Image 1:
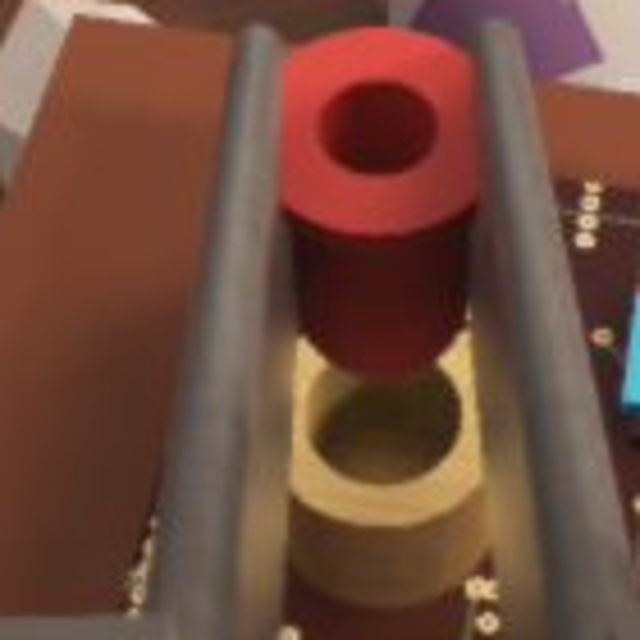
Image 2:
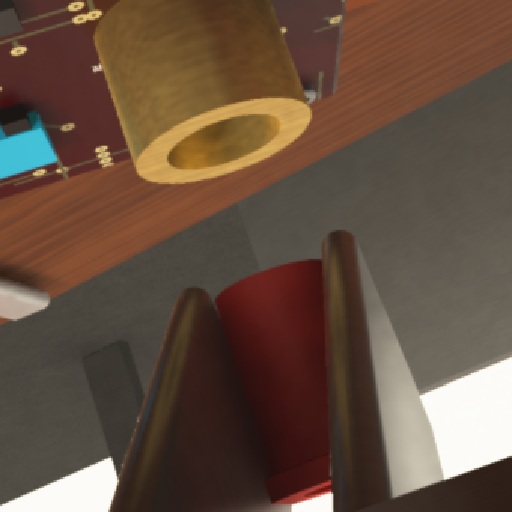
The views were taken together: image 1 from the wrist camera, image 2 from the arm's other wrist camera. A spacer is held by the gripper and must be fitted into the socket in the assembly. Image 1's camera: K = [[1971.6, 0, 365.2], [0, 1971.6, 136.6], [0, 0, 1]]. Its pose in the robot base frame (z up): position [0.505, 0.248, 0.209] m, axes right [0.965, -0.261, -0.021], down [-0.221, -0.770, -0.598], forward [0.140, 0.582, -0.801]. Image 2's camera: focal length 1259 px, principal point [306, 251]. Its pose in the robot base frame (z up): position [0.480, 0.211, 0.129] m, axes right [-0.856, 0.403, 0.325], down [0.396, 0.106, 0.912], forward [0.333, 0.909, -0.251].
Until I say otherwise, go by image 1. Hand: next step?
It's lined up and straight, so push it straight in.
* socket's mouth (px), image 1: [383, 413]
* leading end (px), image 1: [381, 305]
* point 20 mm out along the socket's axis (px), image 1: [378, 254]
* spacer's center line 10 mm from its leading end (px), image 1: [379, 216]
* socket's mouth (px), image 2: [224, 142]
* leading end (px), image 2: [271, 283]
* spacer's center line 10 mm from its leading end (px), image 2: [307, 388]
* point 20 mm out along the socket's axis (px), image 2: [294, 344]
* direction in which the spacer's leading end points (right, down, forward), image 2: [-0.32, -0.91, 0.25]
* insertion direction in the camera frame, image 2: [-0.32, -0.91, 0.25]
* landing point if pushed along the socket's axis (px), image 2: [223, 143]
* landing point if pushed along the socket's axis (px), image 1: [384, 413]
